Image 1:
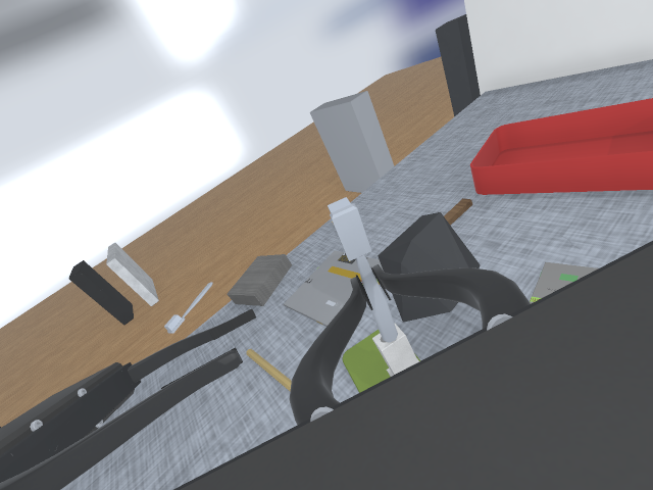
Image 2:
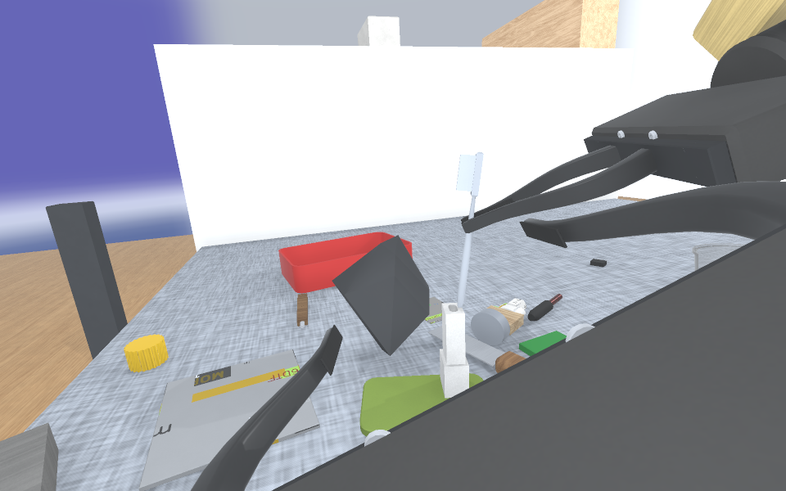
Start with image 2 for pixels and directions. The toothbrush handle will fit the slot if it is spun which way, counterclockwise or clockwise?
counterclockwise

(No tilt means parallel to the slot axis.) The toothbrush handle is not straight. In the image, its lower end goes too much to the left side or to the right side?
left

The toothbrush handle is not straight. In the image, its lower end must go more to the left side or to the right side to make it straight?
right

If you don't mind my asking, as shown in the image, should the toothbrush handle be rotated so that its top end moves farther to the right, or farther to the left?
Its top end should move 7.4° farther to the left.

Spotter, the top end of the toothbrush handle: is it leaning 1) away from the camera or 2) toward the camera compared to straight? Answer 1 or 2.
1

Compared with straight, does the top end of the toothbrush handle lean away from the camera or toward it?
away

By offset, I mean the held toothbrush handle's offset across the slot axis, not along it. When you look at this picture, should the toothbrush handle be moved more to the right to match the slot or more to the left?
left

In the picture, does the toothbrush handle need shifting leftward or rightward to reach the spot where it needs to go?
It needs shifting leftward.

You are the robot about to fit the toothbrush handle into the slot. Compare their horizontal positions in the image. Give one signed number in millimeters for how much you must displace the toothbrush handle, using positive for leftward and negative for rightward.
+4.2 mm
